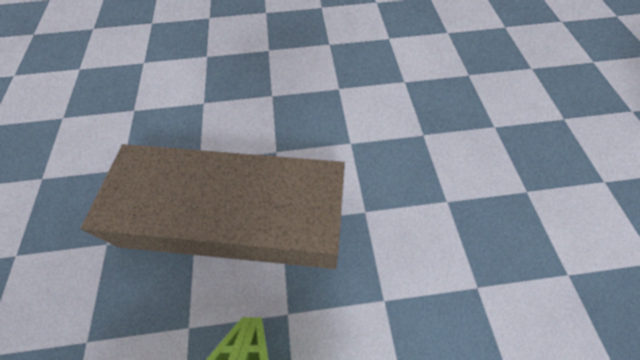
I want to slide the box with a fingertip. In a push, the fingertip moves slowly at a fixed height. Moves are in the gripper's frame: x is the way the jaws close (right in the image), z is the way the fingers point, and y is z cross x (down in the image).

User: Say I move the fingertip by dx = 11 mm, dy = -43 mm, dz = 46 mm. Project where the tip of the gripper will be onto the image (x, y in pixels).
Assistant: [284, 190]

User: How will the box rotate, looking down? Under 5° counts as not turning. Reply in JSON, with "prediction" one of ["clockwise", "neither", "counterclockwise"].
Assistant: {"prediction": "counterclockwise"}
